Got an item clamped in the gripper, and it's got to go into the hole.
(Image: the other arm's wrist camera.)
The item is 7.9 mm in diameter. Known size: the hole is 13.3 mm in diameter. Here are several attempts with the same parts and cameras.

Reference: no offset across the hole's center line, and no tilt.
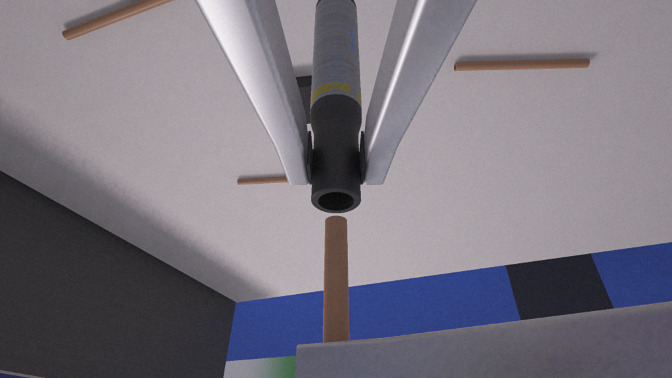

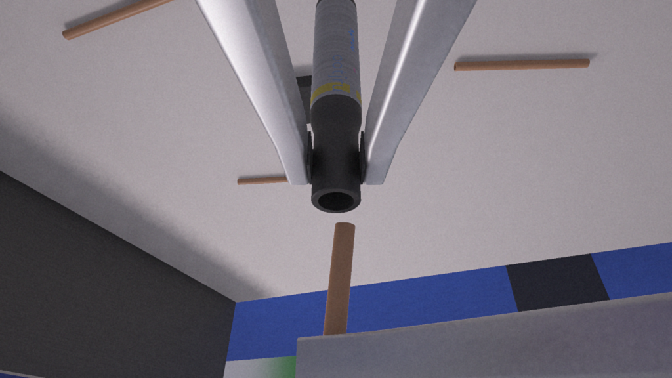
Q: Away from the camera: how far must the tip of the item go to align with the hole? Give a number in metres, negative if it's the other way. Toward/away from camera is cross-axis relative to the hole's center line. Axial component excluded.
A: -0.0110
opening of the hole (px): (336, 201)
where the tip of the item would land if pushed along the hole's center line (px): (345, 216)

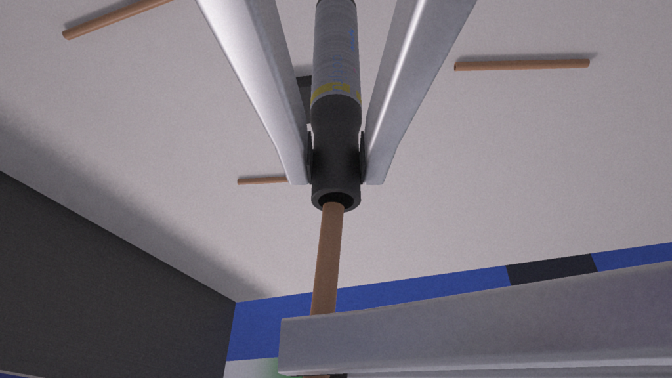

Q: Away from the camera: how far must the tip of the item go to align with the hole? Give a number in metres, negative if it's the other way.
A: -0.0028
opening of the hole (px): (336, 201)
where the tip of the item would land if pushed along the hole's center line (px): (333, 205)

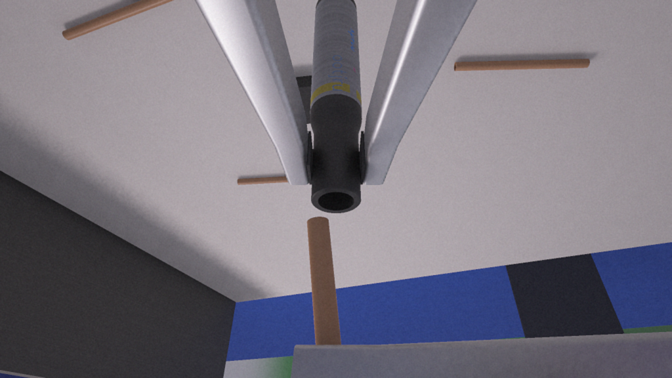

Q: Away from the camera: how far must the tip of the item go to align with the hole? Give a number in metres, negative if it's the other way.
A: -0.0024
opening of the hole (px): (336, 201)
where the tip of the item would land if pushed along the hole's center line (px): (318, 204)
